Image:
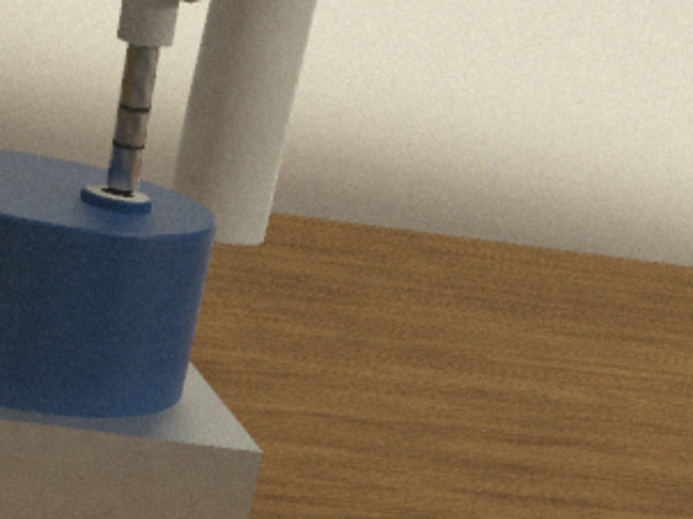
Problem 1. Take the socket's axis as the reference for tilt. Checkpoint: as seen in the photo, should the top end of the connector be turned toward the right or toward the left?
right
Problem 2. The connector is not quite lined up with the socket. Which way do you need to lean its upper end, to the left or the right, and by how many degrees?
To the right, 2.2°
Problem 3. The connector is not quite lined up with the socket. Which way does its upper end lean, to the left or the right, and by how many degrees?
To the left, 2.2°
